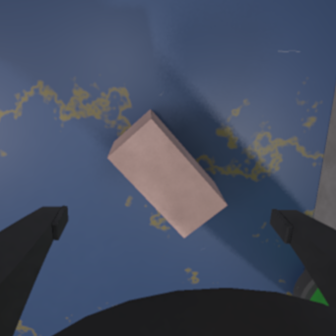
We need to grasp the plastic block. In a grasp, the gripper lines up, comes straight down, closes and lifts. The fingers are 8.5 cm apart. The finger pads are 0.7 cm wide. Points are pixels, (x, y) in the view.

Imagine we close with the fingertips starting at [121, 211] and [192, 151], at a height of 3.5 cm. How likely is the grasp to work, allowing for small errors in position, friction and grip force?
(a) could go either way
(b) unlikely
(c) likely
c
